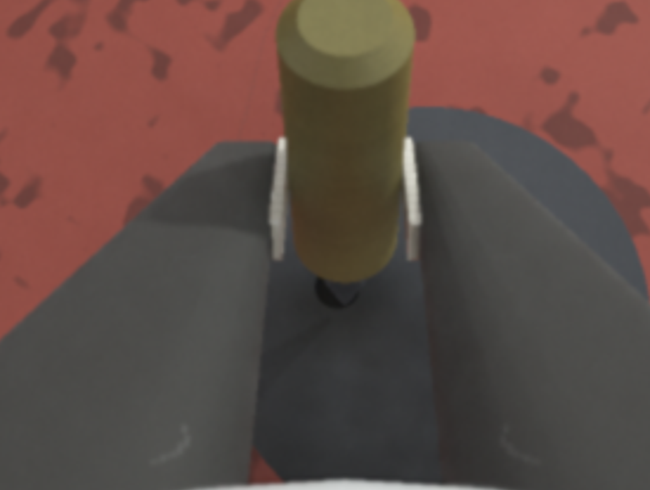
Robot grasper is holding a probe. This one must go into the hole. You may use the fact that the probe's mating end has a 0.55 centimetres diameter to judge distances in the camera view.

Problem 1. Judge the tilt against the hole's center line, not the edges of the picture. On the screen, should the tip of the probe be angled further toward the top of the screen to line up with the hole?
Yes
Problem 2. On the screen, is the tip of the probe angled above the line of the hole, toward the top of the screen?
No
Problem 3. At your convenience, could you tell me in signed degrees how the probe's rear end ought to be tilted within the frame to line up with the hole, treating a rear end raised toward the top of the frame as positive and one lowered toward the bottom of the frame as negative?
-17°
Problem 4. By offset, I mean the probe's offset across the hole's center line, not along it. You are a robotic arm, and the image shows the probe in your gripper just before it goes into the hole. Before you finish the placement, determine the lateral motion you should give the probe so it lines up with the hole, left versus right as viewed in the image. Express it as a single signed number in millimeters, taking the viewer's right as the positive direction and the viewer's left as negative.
-1.0 mm
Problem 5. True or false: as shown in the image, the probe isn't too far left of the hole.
True
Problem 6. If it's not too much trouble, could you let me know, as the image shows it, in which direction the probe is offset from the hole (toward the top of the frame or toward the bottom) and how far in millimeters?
Toward the bottom of the frame, 2.4 mm
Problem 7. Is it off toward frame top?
No
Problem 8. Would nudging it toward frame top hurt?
No
